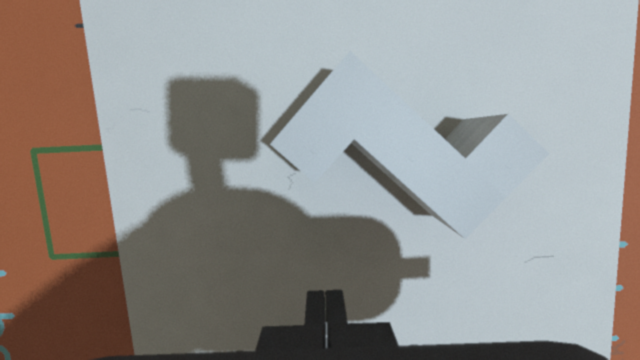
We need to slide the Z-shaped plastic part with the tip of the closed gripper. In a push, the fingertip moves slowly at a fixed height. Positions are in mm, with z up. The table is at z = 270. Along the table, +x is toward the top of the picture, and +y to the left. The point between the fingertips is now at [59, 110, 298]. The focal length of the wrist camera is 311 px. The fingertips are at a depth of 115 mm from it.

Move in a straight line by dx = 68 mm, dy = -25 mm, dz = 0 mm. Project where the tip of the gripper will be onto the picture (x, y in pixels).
[401, 117]

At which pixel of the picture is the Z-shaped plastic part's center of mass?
[398, 147]

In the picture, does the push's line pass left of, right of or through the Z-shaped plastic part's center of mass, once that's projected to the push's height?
Left of it

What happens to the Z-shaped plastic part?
It slides, and turns clockwise by about 20° (seen from above).

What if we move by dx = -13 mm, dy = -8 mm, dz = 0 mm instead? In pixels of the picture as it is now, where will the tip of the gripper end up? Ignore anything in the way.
[345, 336]

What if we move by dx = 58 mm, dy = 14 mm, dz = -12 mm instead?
[287, 145]

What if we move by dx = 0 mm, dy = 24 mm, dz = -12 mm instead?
[264, 288]

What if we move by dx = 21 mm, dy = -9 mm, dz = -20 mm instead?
[345, 233]
